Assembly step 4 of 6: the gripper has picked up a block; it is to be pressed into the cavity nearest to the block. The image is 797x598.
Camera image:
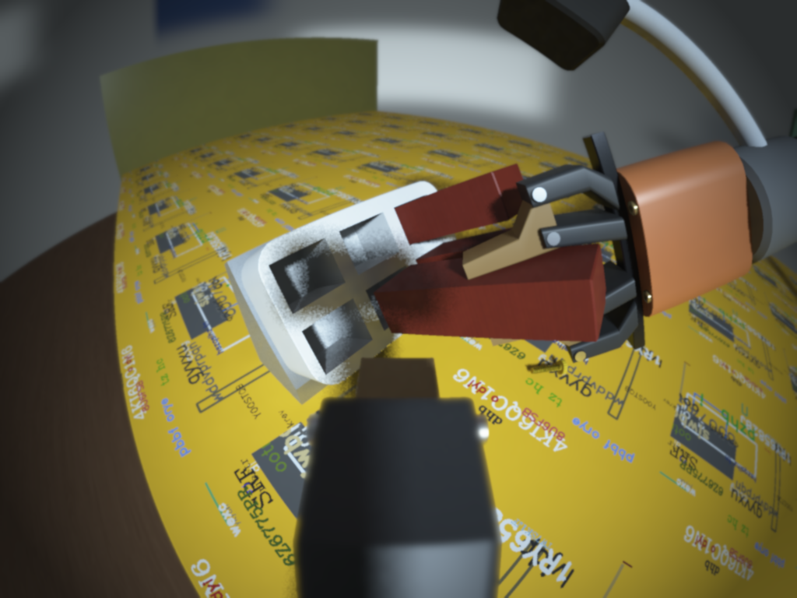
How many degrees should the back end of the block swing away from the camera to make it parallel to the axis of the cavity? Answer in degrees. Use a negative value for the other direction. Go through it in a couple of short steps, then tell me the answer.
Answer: If it were straight, the block would be seen about 41° from end-on
It's seen about 46° from end-on
Its back end leans 46 - 41 = 5° away from the camera, so its leading end points towards the camera
Answer: -5
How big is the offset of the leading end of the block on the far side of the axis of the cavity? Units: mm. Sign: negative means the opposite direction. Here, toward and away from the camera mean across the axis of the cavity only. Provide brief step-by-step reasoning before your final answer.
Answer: Leading end at [400, 297], cavity at [395, 296]
Gap along the axis ≈ 8.6 mm
Pushed straight in, it lands at [388, 298]
Its miss has a component of 6.6 px towards the camera
Scale that way ≈ 1.56 px/mm
Offset = 6.6 / 1.56 = 4.2 mm
Answer: -4.2
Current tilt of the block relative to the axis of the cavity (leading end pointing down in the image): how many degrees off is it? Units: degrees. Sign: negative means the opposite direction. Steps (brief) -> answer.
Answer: Leading end at [400, 297]
50 mm back along its center line: [497, 293]
If it were straight, that would be at [490, 290]
The difference has a component of 4.1 px down in the image
At about 2.73 px/mm, that's 4.1 / 2.73 = 1.5 mm
Its back end leans asin(1.5 / 50) = 2° that way, so its leading end points up in the image
Answer: -2
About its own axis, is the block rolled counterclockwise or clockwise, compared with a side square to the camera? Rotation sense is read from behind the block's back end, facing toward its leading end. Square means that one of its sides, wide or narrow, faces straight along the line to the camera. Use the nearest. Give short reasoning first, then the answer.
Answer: Across its leading end, its midline runs from [392, 279] to [407, 315]
Square to the camera, that would run from [399, 276] to [401, 318]
So it's rolled about 28° counterclockwise
Answer: counterclockwise
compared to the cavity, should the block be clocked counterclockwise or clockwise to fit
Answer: clockwise
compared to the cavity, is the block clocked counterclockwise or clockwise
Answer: counterclockwise
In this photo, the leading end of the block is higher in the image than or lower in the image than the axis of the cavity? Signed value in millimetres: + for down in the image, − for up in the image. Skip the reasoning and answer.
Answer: 0.6
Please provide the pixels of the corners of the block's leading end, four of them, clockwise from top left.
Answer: [373, 293], [409, 266], [422, 301], [390, 331]
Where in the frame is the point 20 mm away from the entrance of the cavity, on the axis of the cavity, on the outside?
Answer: [423, 294]
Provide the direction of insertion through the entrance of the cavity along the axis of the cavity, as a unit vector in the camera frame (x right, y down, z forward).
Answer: [-0.65, 0.04, 0.76]
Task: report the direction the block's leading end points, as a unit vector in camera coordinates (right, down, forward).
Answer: [-0.72, 0.02, 0.70]
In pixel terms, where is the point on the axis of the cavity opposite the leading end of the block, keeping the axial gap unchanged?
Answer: [406, 295]
